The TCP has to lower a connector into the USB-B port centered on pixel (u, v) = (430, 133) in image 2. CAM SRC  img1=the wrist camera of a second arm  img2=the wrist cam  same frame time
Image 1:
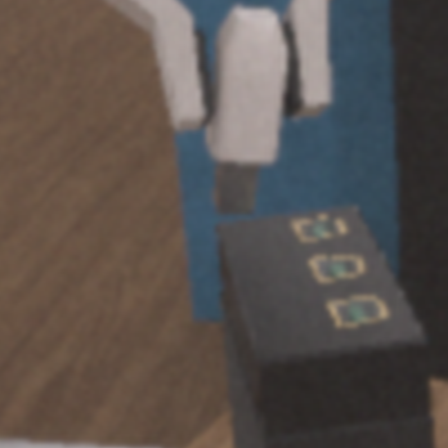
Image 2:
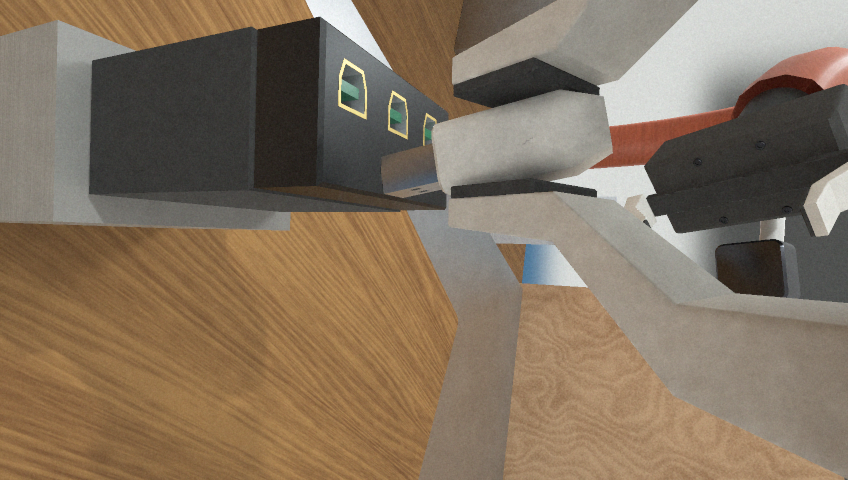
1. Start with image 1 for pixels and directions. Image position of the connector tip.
x=233, y=208
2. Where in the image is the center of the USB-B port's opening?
x=358, y=310
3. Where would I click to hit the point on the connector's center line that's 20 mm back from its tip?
x=244, y=112
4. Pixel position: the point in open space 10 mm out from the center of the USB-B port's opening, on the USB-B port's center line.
x=356, y=260
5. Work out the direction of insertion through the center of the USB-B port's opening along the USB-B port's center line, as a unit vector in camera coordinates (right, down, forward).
[0.06, 0.84, 0.54]
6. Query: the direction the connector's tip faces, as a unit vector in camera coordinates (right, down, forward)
[-0.12, 0.85, 0.52]
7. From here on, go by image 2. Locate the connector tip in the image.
x=390, y=177
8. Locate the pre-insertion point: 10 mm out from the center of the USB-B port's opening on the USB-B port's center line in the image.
x=465, y=130
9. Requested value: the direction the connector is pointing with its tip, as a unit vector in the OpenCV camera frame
[-0.91, 0.16, 0.39]
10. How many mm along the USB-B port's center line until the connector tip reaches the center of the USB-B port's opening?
7.5 mm
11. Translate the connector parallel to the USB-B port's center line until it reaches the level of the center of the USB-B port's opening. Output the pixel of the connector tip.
x=357, y=178
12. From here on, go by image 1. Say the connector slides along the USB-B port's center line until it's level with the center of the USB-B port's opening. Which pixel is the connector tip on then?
x=236, y=242
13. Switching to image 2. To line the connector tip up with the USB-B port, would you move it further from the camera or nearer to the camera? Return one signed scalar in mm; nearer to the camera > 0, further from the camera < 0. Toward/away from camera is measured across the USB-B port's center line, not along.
-39.7
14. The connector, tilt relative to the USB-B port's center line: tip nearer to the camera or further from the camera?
Nearer
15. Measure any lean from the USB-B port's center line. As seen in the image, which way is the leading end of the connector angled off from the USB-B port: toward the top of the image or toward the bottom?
bottom
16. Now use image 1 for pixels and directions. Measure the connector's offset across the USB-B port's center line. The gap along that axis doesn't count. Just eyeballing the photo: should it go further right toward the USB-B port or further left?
It should go further right.
